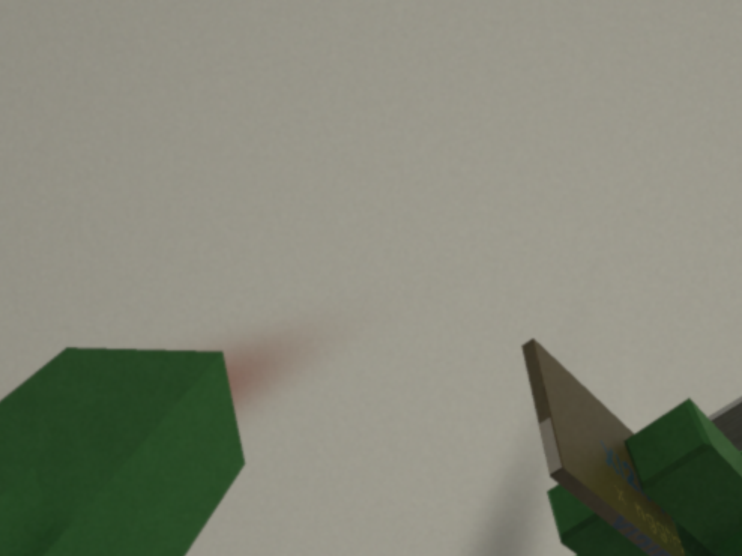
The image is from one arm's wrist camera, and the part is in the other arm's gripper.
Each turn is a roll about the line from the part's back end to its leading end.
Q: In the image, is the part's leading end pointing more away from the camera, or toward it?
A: toward
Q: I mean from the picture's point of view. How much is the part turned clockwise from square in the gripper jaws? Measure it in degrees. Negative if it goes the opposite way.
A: +3
